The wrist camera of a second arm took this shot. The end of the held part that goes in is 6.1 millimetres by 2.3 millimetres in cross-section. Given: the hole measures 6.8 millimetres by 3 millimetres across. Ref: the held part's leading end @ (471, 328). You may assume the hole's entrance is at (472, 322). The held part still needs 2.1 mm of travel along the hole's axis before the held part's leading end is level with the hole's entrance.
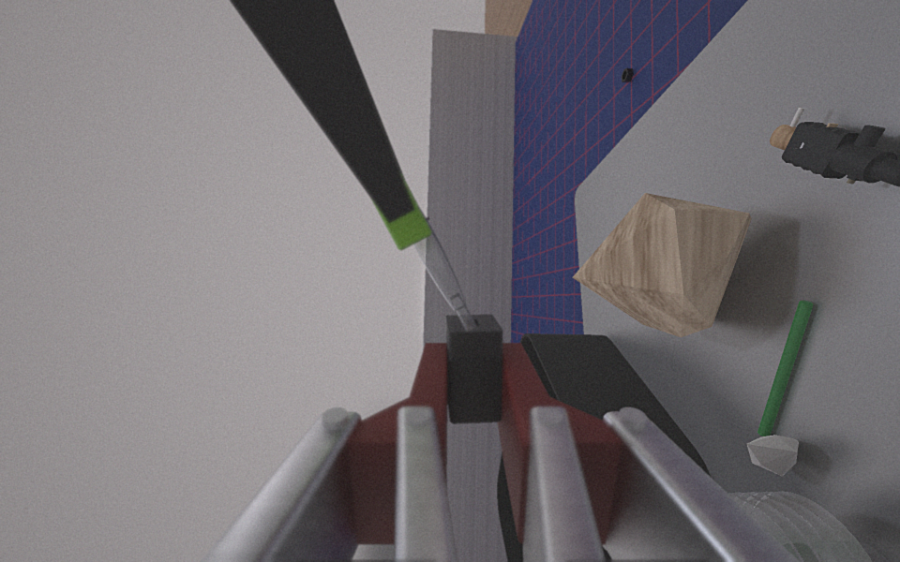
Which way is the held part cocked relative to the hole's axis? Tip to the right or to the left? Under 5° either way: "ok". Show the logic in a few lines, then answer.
Tip at (471, 328)
20 mm back along its center line: (431, 254)
If it were straight, that would be at (471, 241)
The difference has a component of 40.9 px to the left
At about 4.34 px/mm, that's 40.9 / 4.34 = 9.4 mm
Its back end leans asin(9.4 / 20) = 28° that way, so its tip points to the right
Final answer: Right
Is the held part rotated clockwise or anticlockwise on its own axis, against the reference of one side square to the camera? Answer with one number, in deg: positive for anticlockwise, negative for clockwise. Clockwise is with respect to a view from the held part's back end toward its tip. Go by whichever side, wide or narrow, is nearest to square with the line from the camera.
3
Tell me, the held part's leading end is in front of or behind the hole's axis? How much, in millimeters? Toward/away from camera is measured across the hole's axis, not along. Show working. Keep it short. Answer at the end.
Tip at (471, 328), hole at (472, 322)
Gap along the axis ≈ 2.1 mm
Pushed straight in, it lands at (471, 337)
Its miss has a component of 15.0 px toward the viewer
Scale that way ≈ 1.13 px/mm
Offset = 15.0 / 1.13 = 13.3 mm
Final answer: 13.3 mm in front
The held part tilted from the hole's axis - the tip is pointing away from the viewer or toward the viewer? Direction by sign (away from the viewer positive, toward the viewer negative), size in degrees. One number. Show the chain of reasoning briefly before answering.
If it were straight, the held part would be seen about 74° from end-on
It's seen about 92° from end-on
Its back end leans 92 - 74 = 18° away from the viewer, so its tip points toward the viewer
Final answer: -18
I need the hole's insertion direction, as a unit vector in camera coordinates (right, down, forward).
[0.01, 0.99, 0.14]
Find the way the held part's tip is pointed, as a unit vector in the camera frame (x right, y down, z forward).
[0.46, 0.87, -0.18]
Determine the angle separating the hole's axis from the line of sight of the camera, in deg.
75
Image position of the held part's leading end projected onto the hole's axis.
(472, 314)
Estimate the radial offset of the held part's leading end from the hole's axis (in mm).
13.3
